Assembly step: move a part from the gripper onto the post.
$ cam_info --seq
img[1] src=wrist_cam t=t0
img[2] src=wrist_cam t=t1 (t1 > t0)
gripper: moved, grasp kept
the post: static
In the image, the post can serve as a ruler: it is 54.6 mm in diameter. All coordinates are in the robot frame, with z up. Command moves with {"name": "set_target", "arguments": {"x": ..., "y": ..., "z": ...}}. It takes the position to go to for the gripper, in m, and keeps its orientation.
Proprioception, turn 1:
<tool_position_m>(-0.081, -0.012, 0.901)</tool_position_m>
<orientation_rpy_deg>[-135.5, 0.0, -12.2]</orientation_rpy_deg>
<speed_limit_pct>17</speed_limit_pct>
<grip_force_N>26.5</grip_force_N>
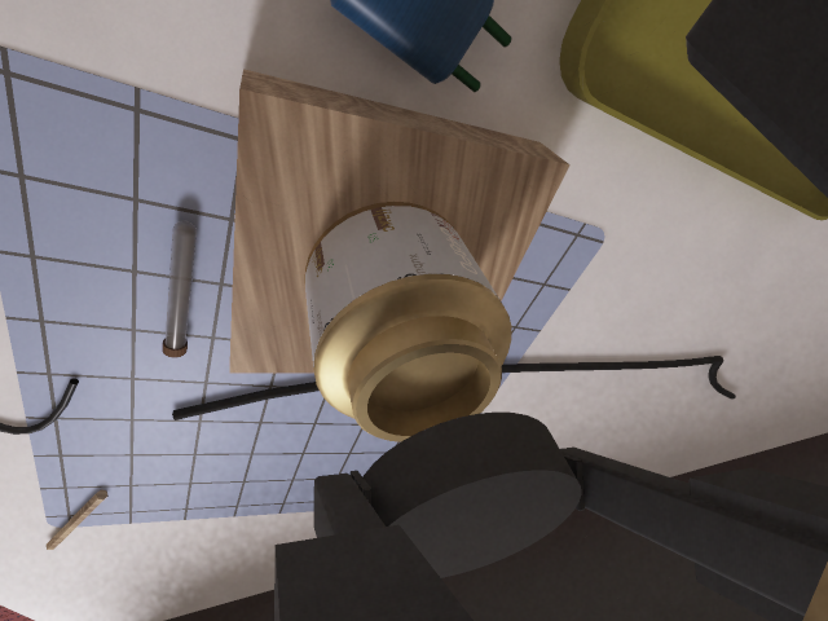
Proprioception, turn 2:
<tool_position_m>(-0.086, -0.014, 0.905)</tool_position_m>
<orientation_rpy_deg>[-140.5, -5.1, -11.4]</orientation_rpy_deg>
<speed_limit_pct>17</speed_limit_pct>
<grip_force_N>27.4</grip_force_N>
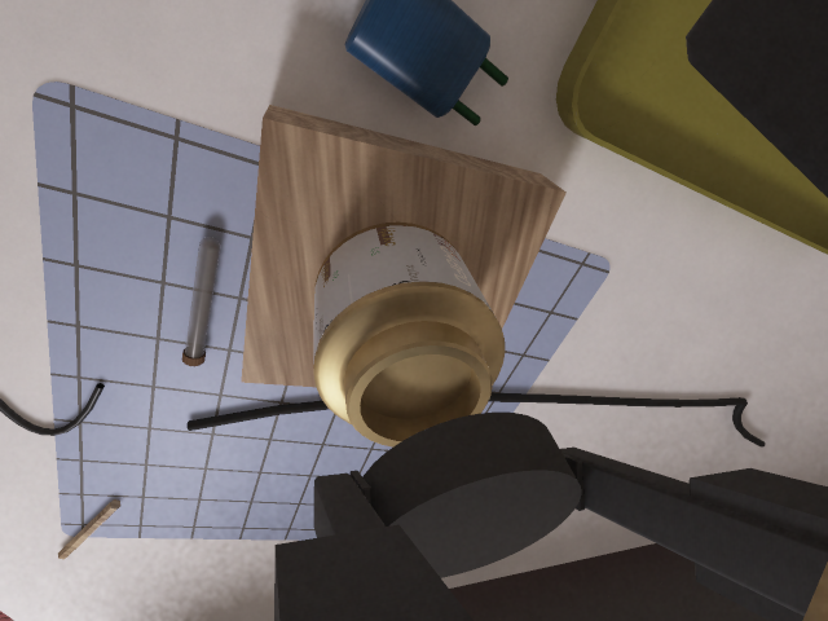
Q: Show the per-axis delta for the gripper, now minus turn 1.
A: (-0.005, -0.002, 0.004)
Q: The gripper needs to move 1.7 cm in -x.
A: {"name": "set_target", "arguments": {"x": -0.103, "y": -0.014, "z": 0.905}}
